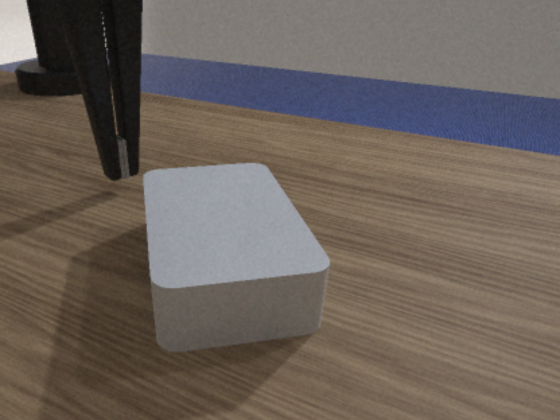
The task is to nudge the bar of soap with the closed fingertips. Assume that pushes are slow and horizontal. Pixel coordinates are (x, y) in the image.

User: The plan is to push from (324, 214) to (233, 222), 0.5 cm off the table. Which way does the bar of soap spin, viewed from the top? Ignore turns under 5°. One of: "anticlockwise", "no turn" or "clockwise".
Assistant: anticlockwise
